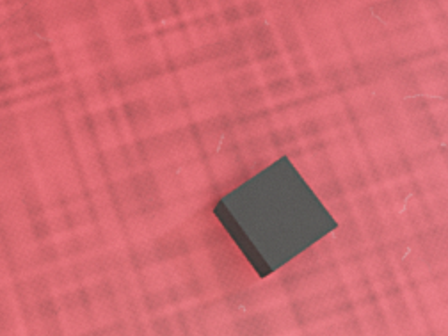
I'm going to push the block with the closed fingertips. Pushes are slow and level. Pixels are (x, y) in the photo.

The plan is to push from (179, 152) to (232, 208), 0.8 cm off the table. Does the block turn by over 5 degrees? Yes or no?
Yes
